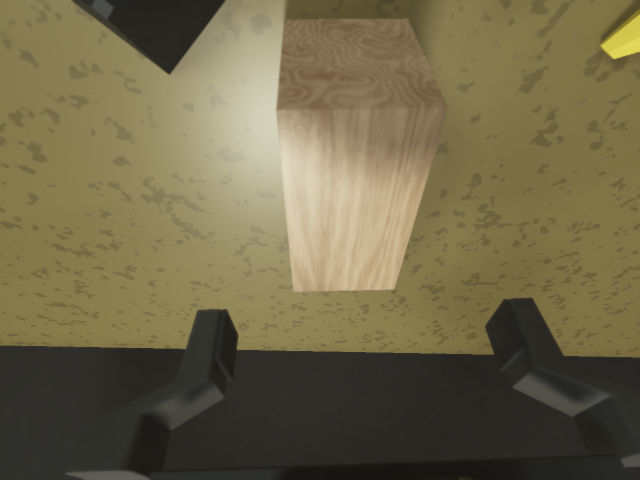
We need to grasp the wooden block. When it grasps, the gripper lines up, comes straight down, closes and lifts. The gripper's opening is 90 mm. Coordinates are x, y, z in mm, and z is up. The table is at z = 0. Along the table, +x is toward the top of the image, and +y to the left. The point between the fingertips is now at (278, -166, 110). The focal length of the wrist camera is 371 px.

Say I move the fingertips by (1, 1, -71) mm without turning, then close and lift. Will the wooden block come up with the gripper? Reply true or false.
true
